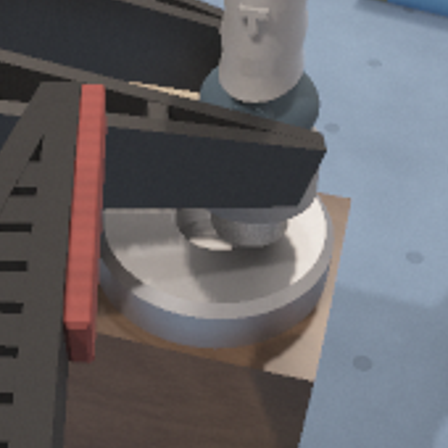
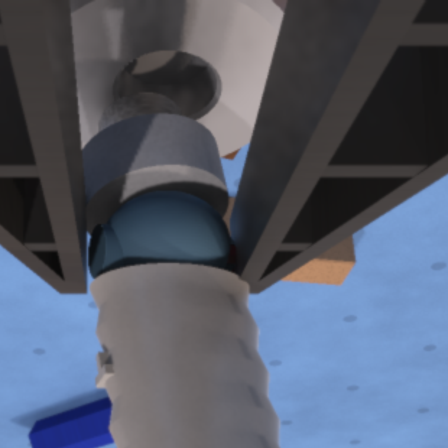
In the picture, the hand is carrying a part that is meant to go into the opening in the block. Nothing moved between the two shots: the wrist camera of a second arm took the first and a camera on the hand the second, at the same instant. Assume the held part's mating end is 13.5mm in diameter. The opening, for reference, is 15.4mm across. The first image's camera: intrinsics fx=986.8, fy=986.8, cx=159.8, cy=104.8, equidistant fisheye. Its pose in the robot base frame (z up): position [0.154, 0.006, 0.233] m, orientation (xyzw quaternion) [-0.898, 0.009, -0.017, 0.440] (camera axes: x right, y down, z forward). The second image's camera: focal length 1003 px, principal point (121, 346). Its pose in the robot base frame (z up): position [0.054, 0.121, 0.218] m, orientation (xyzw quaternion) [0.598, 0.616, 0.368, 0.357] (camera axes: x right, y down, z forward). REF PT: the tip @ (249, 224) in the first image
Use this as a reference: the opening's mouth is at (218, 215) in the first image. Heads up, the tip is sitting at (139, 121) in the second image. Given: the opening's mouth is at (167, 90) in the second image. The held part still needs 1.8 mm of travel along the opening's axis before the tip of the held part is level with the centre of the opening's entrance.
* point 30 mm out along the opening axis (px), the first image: (229, 80)
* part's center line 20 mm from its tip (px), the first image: (257, 126)
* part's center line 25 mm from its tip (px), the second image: (164, 252)
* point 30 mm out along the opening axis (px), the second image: (171, 253)
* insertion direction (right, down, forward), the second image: [0.00, -0.88, 0.47]
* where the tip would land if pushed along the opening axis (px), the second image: (139, 112)
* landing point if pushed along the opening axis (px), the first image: (248, 231)
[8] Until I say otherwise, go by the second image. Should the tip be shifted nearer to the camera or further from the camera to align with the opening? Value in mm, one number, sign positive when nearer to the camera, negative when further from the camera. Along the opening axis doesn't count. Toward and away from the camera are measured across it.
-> 4.8
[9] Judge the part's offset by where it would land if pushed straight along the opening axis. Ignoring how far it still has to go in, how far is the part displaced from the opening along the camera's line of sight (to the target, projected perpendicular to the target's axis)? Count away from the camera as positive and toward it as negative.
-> +4.8 mm
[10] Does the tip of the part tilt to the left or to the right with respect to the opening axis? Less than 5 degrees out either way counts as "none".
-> left
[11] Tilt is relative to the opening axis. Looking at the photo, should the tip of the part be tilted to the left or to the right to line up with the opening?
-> To the right.
